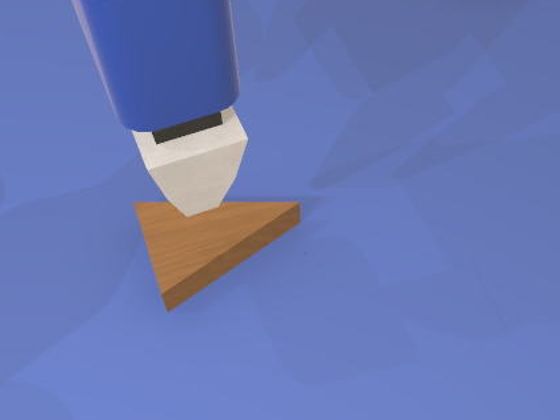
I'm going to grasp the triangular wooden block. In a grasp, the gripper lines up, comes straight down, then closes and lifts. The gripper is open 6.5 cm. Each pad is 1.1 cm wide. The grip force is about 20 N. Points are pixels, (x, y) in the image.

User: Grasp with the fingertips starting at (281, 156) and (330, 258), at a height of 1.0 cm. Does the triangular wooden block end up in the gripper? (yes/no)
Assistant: yes
